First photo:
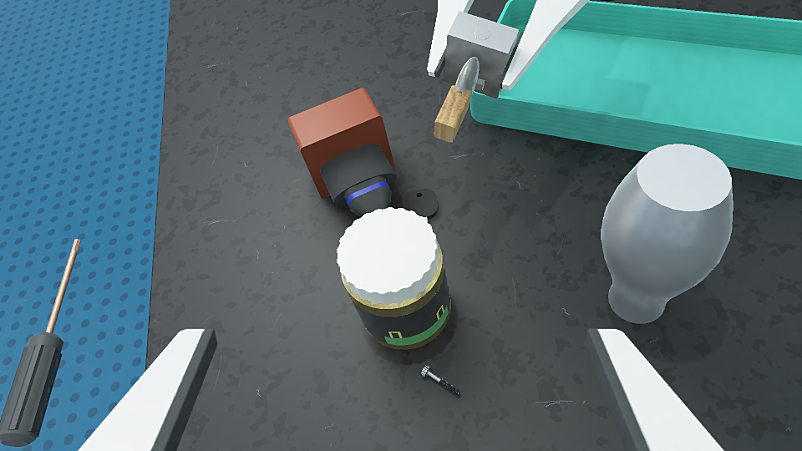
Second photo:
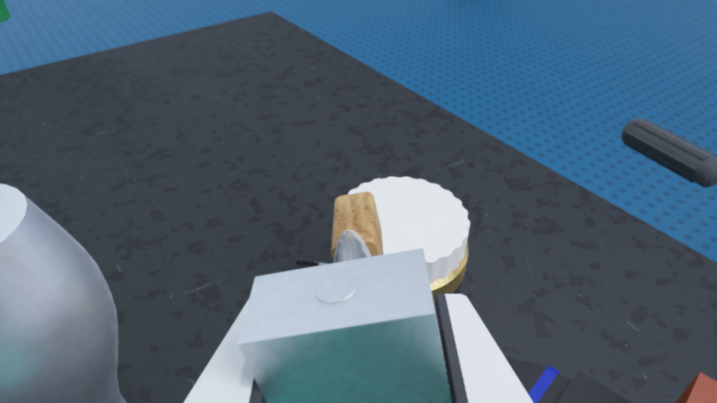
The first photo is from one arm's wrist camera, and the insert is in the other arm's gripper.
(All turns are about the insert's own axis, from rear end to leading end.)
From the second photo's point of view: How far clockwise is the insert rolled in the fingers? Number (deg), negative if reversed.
-12
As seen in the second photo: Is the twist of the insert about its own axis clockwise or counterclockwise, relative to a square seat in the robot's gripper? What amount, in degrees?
Counterclockwise, 12°
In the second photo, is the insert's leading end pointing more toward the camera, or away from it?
Away
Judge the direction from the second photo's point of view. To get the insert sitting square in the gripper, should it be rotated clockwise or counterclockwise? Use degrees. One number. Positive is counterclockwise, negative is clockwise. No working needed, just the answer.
-12
